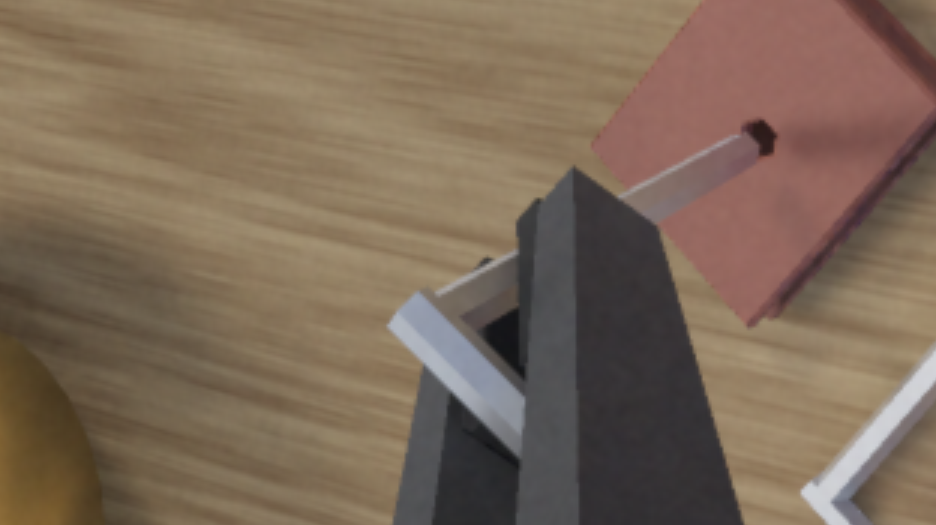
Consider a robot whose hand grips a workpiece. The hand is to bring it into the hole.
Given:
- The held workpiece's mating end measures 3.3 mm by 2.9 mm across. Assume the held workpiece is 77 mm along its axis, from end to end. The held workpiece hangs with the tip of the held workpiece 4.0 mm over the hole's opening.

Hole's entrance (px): (758, 139)
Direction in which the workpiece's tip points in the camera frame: [0.36, -0.08, 0.93]
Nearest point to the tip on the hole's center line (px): (734, 146)
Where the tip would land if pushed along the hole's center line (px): (766, 143)
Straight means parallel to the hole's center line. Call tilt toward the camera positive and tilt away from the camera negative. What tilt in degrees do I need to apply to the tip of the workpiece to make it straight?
+18°
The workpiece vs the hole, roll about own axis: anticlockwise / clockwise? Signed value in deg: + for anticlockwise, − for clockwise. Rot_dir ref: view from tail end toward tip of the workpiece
0
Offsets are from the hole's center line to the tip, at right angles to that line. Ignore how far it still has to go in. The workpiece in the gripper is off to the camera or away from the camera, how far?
To the camera, 0.7 mm.
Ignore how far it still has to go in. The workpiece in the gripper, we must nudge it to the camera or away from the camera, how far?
Away from the camera, 0.7 mm.
